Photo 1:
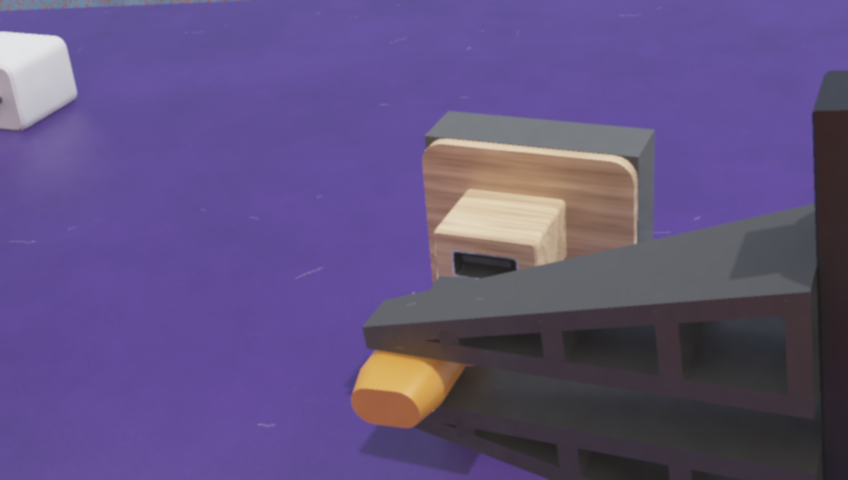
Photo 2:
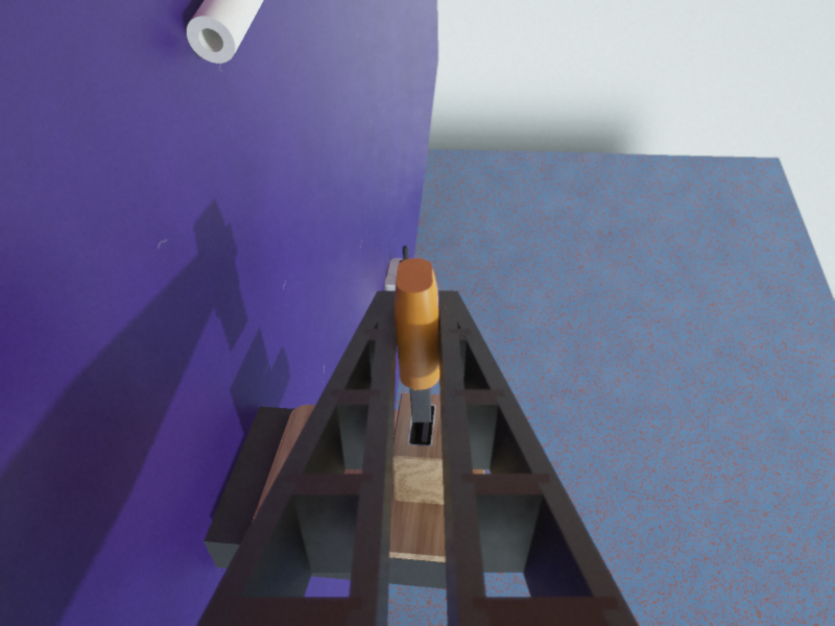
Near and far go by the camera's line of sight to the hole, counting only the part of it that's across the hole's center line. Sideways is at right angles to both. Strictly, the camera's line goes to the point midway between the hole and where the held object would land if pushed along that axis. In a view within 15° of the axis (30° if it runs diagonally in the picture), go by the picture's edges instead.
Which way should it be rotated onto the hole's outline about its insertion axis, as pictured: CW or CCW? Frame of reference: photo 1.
CW

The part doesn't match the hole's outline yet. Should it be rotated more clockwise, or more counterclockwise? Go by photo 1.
It should be rotated more clockwise.

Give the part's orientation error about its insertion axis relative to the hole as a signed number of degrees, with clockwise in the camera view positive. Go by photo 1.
-6°

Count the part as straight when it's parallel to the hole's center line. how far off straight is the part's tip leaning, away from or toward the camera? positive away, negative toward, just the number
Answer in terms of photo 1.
-2°

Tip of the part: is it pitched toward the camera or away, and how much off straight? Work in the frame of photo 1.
Toward, 2°

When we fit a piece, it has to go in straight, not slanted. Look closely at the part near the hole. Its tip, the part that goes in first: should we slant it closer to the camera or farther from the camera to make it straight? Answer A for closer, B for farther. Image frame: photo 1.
B
